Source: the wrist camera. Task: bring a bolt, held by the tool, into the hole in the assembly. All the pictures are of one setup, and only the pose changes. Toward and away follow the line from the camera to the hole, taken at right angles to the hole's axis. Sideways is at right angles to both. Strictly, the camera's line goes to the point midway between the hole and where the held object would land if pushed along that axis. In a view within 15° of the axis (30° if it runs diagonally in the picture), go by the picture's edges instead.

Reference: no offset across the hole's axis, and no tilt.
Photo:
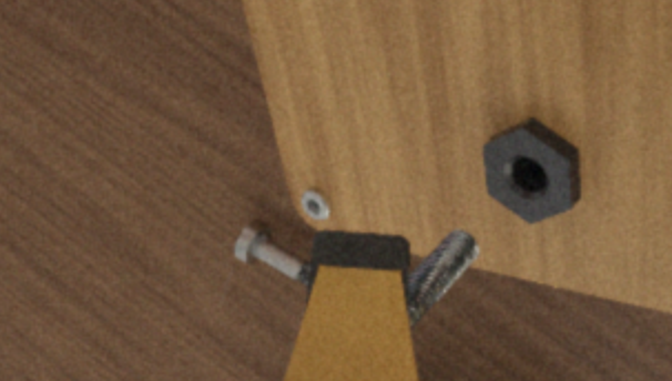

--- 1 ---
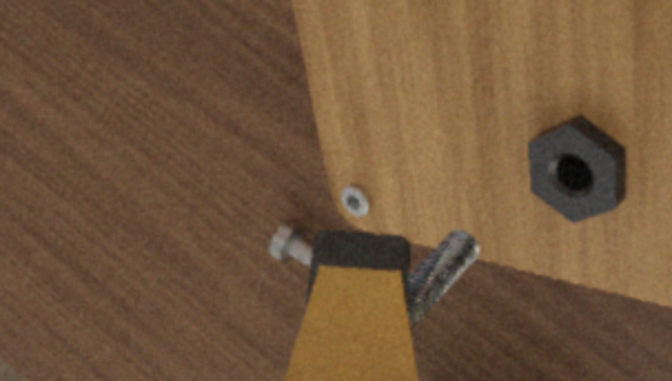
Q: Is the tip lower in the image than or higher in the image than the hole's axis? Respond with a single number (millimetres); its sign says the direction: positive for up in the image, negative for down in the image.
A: 2.9
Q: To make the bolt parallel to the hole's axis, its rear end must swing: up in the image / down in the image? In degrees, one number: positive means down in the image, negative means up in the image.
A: -2
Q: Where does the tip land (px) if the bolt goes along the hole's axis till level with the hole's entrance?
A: [540, 170]

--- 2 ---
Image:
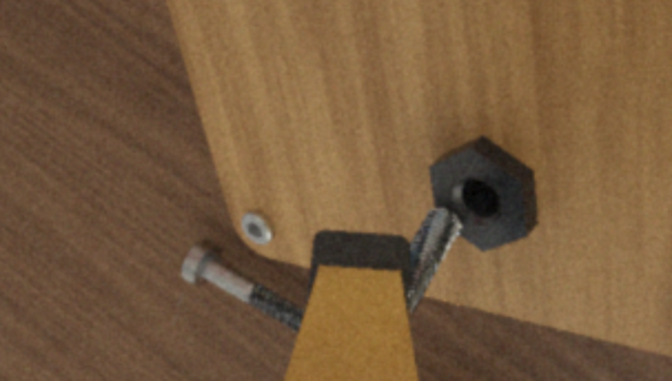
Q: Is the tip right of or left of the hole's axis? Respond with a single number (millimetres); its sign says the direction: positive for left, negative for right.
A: 1.2
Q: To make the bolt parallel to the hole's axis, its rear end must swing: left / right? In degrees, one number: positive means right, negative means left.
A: -10
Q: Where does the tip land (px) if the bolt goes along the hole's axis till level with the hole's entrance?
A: [445, 219]
